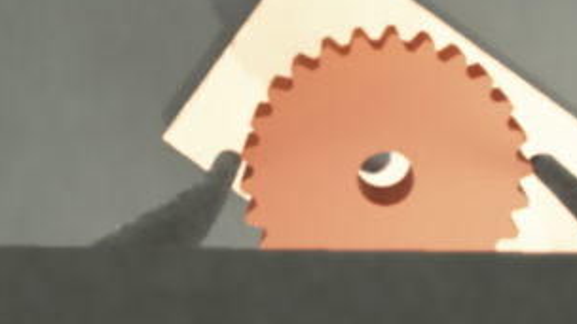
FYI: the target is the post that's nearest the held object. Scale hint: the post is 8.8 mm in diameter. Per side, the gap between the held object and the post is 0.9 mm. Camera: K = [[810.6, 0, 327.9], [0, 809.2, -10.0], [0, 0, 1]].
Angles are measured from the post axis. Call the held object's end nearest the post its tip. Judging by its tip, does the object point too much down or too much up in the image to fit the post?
up

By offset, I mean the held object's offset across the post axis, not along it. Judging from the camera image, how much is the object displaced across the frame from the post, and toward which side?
1.6 mm toward the right

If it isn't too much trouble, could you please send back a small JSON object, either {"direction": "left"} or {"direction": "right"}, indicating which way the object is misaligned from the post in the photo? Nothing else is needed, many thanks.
{"direction": "right"}

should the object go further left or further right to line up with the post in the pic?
further left
